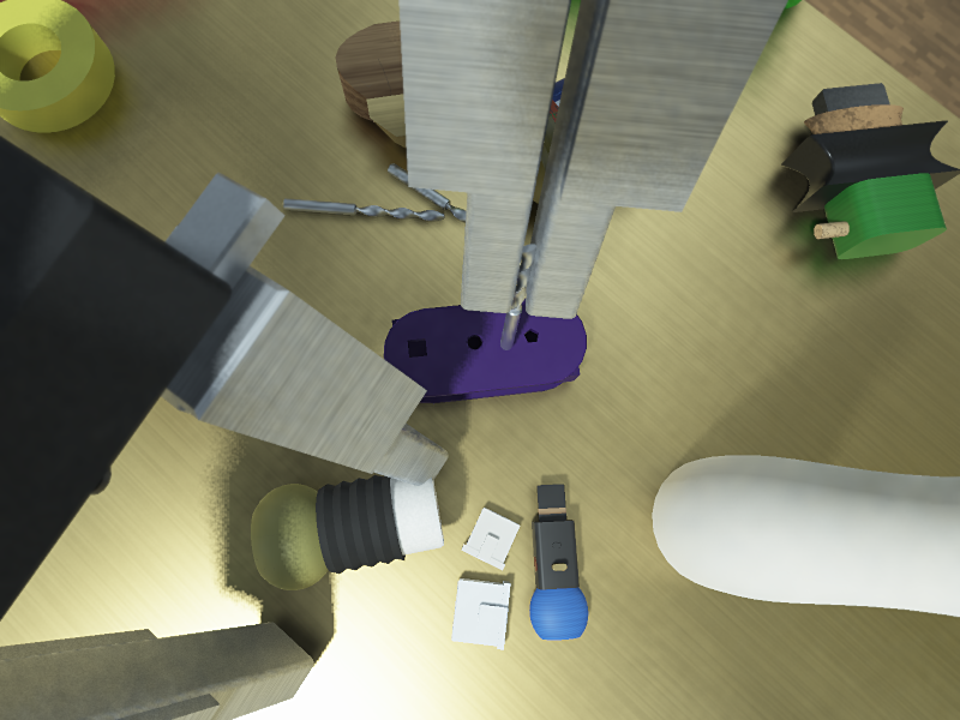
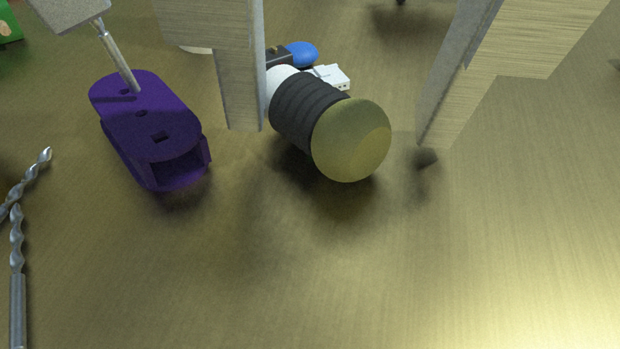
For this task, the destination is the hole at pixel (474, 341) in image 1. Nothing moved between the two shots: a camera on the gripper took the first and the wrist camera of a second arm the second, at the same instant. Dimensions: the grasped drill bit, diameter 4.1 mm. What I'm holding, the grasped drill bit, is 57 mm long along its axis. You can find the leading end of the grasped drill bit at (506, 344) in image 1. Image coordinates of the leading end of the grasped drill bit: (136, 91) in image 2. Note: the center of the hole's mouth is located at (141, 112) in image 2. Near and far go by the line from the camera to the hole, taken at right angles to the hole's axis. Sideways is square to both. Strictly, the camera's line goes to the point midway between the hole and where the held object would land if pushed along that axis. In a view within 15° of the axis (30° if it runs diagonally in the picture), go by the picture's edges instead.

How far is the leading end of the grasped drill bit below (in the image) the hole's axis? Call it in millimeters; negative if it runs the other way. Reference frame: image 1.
+1.7
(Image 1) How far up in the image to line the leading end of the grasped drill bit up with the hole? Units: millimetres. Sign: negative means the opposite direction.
+1.7
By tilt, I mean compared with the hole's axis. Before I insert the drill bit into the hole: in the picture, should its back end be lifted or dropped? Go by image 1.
Dropped
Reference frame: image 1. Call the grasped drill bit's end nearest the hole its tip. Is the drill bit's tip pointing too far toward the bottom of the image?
Yes
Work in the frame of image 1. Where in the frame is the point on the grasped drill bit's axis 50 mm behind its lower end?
(524, 263)
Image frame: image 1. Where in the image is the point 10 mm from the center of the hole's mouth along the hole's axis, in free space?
(475, 334)
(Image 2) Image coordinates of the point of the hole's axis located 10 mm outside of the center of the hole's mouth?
(133, 90)
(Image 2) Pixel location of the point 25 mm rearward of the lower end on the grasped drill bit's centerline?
(103, 34)
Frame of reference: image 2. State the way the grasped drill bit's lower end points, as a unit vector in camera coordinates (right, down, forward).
[0.16, 0.66, 0.73]
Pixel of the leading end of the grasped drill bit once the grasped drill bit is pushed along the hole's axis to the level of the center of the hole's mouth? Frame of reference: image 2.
(138, 98)
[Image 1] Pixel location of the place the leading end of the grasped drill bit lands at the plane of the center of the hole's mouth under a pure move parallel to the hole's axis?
(505, 347)
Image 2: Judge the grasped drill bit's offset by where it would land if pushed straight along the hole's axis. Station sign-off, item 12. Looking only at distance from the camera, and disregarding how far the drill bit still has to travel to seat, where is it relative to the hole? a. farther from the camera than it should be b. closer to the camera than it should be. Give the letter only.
a
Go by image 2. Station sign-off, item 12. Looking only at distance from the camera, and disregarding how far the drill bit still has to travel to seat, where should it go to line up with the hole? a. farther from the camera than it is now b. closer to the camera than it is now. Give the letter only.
b
